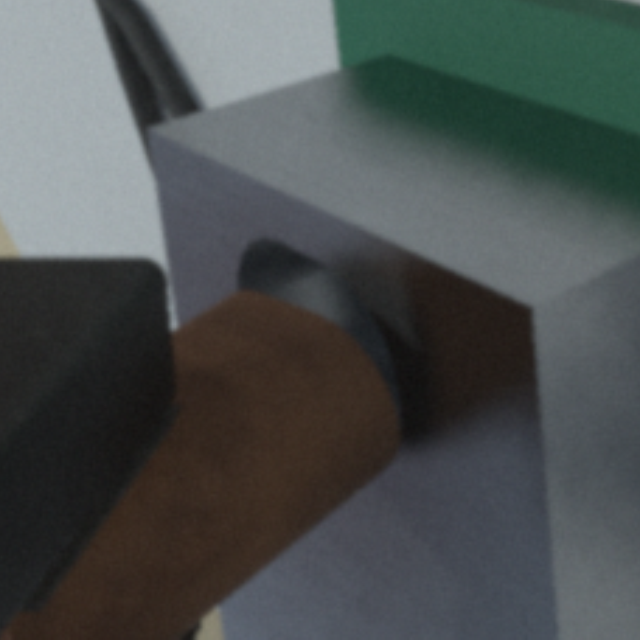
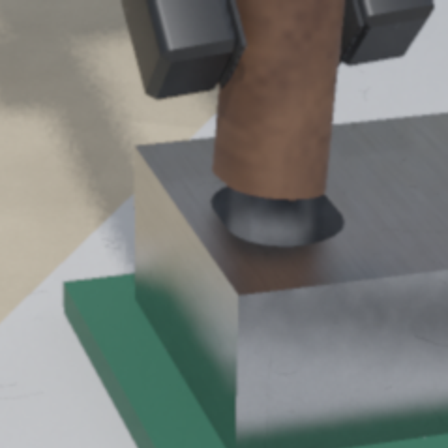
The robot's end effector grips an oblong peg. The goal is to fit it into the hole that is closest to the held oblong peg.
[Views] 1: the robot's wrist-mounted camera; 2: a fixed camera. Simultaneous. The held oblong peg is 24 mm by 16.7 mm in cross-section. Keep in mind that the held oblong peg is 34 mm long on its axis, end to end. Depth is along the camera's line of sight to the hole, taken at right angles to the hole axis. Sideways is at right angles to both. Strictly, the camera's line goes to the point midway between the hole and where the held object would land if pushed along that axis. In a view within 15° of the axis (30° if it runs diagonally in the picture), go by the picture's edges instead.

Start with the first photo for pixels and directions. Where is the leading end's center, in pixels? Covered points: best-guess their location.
(305, 380)
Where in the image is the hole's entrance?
(313, 349)
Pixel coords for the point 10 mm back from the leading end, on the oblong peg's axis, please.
(215, 445)
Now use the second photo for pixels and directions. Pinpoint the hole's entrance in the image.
(277, 211)
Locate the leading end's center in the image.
(268, 180)
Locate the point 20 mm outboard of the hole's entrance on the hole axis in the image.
(280, 97)
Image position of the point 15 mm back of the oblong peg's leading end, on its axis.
(276, 90)
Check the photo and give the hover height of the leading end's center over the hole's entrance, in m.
0.0037
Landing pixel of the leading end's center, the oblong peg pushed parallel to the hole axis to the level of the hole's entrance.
(268, 200)
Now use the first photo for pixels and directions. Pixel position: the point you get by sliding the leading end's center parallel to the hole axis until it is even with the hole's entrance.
(340, 364)
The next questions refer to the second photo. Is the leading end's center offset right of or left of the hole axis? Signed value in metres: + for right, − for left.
-0.0015
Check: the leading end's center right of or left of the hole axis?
Left
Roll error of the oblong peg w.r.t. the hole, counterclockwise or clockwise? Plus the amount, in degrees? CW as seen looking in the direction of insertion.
1° counterclockwise
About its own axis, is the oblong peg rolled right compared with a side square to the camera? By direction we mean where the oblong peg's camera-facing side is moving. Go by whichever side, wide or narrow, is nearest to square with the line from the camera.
Yes
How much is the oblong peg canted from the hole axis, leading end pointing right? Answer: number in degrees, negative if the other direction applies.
-4
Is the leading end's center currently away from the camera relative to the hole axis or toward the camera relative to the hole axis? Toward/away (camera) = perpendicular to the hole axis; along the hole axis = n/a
Away
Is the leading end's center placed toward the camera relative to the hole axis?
No
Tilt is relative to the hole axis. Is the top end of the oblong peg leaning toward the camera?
No
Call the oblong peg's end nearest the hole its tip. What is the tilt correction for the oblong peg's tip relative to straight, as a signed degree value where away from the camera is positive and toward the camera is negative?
+9°
